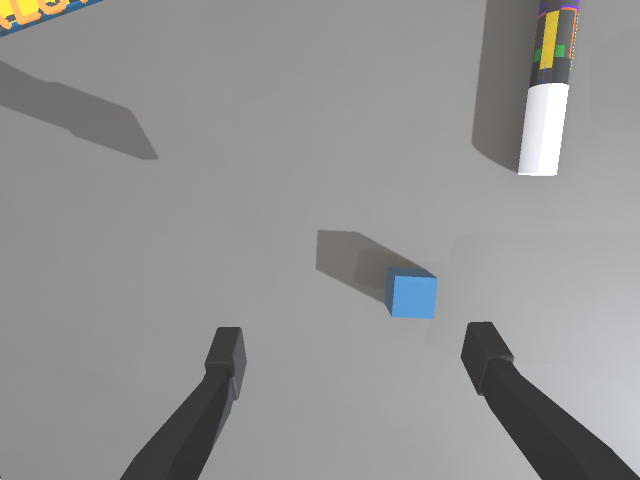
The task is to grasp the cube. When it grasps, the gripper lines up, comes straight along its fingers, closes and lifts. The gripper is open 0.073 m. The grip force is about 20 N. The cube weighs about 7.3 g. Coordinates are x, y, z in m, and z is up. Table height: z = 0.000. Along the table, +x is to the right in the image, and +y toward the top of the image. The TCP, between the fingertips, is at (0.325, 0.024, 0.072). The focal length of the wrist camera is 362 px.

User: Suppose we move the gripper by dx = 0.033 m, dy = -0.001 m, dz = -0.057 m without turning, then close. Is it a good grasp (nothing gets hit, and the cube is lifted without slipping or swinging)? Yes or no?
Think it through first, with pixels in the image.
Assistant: Open fingertips: (337, 299) and (486, 296)
Their height above the table: 0.015 m
Way in: clear.
The fingers overlap it by 0.008 m from their tips.
Width at the pads: 0.020 m
Once gripped, the pads press on it head-on.
Weight: about 7.3 g
Center of mass: (409, 291)
The pads can hold that.
Answer: Yes

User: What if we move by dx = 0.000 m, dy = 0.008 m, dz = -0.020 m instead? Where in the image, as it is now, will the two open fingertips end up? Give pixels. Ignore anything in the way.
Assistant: (254, 303) and (444, 299)

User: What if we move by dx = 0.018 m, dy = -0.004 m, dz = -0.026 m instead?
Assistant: (302, 329) and (482, 325)

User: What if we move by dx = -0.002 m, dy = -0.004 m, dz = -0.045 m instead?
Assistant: (260, 311) and (419, 308)

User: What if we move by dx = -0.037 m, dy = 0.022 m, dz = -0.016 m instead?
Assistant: (153, 271) and (349, 266)

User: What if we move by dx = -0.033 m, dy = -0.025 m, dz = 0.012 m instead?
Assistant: (133, 438) and (367, 433)

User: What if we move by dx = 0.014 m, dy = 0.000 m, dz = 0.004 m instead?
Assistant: (284, 350) and (510, 345)
